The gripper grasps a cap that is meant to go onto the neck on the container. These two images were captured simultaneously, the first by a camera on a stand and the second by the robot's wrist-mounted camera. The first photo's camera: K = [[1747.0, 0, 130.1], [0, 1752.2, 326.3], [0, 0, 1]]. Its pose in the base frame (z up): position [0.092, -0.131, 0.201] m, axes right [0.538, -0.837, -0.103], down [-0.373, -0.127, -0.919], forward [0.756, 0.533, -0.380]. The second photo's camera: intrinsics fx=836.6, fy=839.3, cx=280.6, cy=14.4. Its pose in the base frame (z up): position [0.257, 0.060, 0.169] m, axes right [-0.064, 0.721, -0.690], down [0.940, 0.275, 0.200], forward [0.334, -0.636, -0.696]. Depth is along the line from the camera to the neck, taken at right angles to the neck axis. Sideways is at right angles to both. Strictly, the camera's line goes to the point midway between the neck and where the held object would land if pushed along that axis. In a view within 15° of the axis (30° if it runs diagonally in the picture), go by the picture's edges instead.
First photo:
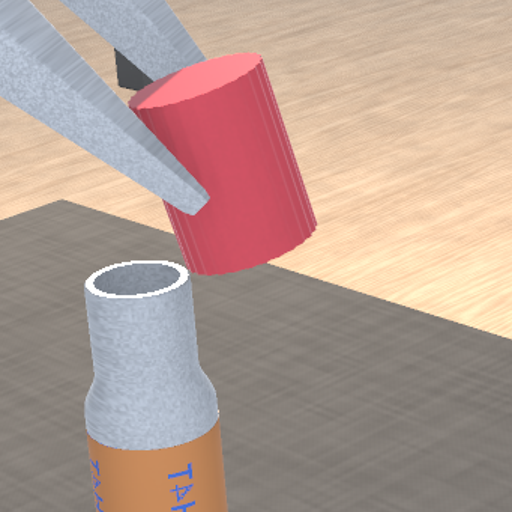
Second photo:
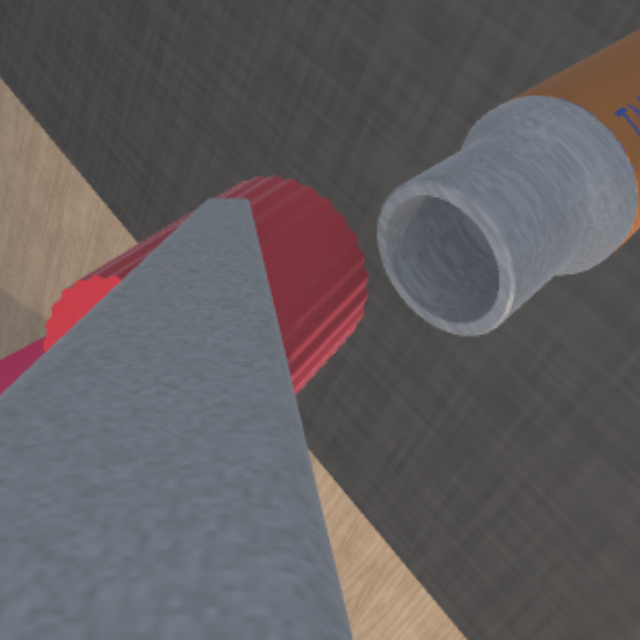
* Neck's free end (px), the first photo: (136, 278)
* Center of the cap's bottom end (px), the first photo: (251, 244)
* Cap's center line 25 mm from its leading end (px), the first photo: (201, 100)
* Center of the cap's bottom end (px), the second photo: (285, 263)
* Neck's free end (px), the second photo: (439, 259)
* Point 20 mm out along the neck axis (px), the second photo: (318, 347)
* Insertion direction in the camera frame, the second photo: [0.69, -0.20, 0.70]
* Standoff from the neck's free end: 5.1 mm
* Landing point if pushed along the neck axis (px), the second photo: (313, 247)
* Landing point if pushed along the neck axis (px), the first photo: (253, 274)
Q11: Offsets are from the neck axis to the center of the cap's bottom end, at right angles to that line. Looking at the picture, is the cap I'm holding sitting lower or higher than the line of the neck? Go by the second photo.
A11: higher
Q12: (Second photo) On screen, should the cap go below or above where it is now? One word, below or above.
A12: below
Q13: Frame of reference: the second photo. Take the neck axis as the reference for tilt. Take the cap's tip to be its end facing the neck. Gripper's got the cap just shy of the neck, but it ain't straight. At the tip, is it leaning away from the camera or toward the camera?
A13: Away
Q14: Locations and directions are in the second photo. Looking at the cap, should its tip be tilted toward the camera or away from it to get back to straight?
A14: toward
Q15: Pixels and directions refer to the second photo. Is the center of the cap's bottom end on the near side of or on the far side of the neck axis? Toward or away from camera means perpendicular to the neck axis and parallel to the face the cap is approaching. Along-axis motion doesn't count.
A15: Far side
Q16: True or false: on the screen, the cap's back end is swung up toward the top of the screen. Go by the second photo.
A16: False
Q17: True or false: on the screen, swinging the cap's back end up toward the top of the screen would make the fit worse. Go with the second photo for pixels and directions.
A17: False
